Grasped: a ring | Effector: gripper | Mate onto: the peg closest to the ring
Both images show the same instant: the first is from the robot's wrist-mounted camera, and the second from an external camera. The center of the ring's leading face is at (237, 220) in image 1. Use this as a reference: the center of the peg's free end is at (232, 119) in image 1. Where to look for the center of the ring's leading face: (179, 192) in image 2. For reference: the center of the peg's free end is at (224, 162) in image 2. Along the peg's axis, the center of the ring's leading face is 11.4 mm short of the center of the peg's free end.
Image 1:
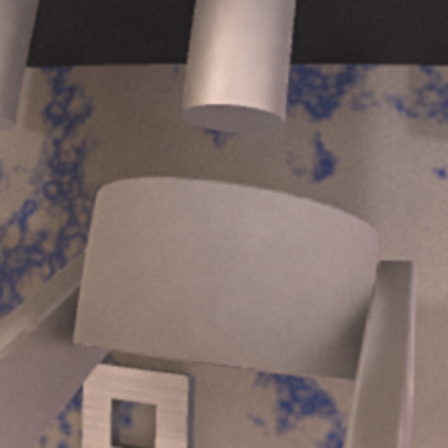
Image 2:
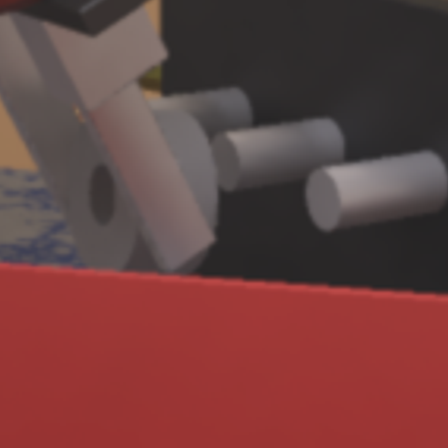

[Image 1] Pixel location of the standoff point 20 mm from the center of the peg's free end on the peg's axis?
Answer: (221, 288)
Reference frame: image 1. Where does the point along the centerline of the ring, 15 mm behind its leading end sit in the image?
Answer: (222, 342)
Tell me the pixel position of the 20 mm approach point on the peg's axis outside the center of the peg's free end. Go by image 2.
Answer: (142, 174)
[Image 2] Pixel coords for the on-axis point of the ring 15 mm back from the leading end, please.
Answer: (114, 194)
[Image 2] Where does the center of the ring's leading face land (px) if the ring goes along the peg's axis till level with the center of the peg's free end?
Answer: (225, 185)
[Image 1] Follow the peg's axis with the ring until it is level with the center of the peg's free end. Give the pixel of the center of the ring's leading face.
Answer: (244, 130)
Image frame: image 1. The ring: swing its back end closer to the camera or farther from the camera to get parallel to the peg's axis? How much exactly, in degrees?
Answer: farther, 5°
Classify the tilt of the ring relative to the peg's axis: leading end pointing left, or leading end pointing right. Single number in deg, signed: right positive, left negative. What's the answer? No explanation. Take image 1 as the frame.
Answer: 5
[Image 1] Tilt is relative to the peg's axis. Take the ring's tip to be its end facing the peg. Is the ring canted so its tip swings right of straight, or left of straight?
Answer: Right
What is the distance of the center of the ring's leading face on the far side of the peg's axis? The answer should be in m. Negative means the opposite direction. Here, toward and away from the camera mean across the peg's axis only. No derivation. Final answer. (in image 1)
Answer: 0.0049
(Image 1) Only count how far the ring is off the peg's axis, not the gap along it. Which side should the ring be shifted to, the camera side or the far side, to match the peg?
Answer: The camera side, 4.9 mm.
